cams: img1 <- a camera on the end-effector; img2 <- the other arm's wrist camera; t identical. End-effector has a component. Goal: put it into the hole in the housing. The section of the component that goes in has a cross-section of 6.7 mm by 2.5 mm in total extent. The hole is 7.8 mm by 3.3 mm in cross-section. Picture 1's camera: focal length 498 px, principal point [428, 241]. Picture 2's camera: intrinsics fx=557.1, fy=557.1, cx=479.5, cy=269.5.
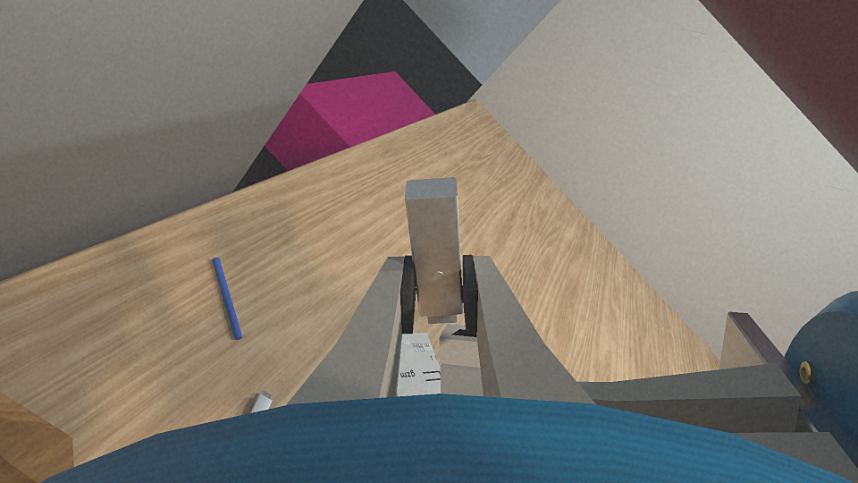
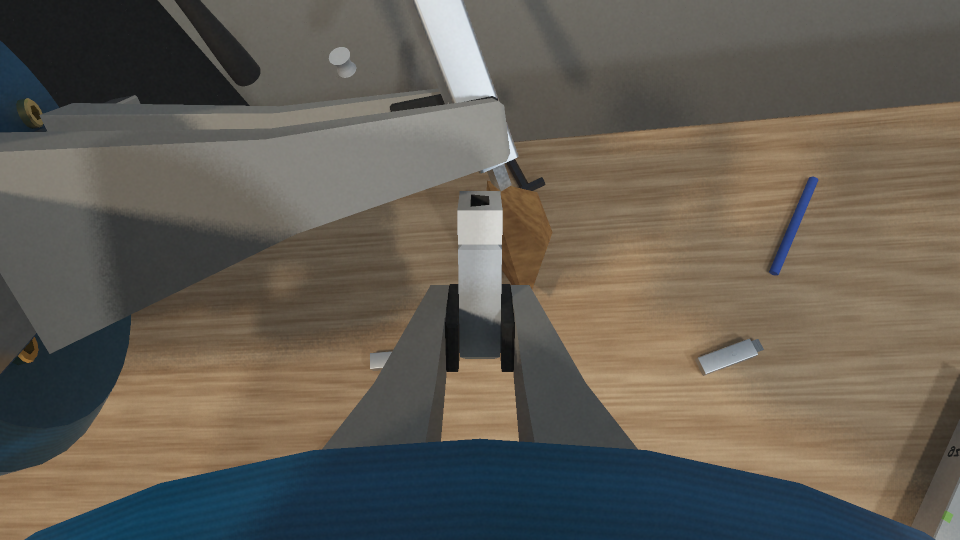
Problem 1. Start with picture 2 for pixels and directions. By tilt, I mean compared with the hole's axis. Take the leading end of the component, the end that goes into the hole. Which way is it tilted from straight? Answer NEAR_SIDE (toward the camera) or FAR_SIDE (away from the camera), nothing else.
FAR_SIDE

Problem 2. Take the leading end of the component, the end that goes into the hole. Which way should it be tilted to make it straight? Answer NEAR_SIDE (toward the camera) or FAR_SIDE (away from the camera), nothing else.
NEAR_SIDE

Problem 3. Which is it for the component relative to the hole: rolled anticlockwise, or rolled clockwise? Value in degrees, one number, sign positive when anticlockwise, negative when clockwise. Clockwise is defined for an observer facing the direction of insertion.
14

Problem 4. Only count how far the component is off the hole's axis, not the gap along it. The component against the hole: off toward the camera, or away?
away

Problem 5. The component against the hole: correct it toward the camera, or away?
toward the camera

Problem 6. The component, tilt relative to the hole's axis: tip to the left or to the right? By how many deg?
Right, 21°

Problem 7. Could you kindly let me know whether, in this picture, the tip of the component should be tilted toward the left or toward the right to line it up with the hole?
The tip should be tilted toward the left.
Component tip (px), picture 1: [442, 319]
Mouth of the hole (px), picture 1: [469, 333]
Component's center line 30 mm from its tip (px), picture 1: [433, 212]
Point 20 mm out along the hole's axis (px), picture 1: [468, 247]
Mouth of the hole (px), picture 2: [480, 200]
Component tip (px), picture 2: [502, 185]
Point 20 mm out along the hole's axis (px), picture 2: [480, 81]
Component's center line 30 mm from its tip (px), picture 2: [441, 22]
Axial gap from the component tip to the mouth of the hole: 0.8 mm
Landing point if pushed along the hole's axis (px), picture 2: [502, 189]
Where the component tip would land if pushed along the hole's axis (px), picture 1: [442, 322]
